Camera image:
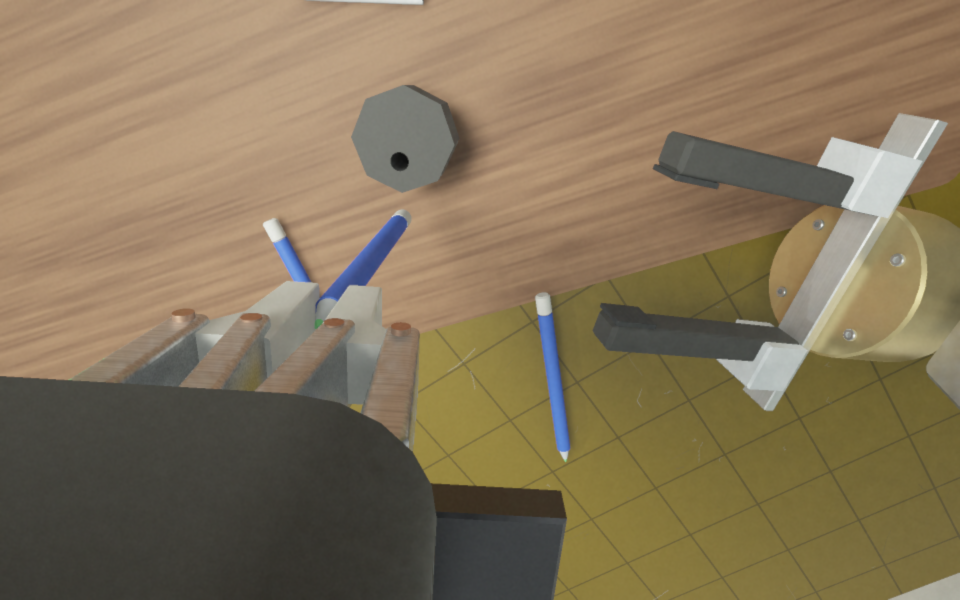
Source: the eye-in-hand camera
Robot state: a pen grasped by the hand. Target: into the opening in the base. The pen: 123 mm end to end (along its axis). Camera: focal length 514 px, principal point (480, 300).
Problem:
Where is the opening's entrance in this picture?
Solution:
(399, 161)
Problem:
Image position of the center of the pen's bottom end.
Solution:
(403, 217)
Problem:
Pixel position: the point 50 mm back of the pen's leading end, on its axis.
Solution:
(379, 247)
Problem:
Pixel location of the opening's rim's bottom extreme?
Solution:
(400, 171)
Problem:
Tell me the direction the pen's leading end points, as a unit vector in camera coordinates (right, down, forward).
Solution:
[0.05, -0.38, 0.92]
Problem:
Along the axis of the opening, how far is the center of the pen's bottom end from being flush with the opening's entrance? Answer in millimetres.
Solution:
Unclear from nearly end-on: roughly 1 to 28 mm. A look from the side would settle it.
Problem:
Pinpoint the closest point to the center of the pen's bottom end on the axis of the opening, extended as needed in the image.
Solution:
(395, 164)
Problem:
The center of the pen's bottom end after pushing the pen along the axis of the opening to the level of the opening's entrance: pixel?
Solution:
(406, 213)
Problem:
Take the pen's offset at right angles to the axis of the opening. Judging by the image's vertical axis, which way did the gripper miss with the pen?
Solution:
Down
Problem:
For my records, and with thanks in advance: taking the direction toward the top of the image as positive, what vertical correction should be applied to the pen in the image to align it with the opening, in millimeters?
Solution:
+25.3 mm
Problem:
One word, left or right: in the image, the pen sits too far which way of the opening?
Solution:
right
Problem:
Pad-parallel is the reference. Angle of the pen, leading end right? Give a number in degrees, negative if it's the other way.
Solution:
3
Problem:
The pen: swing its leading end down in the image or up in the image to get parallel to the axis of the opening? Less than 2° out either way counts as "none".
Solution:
none
